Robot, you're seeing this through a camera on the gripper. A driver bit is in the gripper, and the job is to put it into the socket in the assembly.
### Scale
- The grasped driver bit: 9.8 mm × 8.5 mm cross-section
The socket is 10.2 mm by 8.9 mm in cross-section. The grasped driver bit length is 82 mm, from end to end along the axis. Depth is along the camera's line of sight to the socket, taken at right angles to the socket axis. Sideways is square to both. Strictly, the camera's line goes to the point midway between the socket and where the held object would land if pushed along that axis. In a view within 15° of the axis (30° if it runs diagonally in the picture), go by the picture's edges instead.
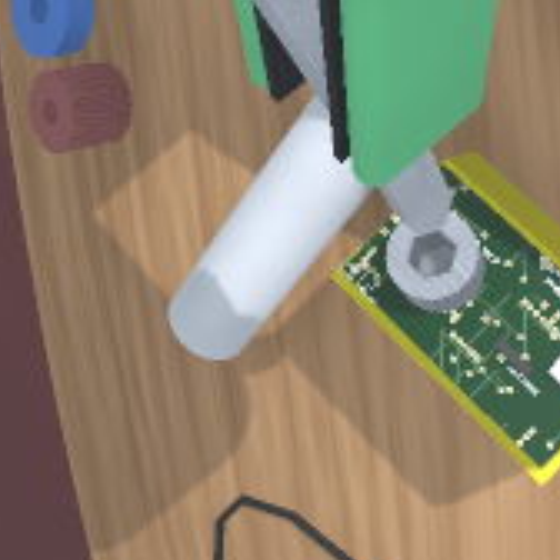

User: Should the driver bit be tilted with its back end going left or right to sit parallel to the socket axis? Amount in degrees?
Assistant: 0.2 deg right

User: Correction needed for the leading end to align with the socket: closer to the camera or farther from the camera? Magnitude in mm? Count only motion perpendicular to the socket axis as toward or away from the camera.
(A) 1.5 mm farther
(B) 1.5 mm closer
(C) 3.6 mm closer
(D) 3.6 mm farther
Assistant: D

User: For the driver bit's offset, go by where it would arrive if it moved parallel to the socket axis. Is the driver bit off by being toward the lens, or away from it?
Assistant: Toward the lens, 3.6 mm.

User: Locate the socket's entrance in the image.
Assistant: (431, 253)

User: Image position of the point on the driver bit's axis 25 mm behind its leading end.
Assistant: (394, 153)

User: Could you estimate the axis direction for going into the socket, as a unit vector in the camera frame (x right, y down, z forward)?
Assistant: [0.21, 0.25, 0.94]

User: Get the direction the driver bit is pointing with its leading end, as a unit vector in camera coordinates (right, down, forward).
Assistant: [0.22, 0.26, 0.94]

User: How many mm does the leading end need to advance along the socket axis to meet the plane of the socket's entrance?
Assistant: 35.2 mm

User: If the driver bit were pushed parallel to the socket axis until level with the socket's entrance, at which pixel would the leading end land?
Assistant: (453, 260)
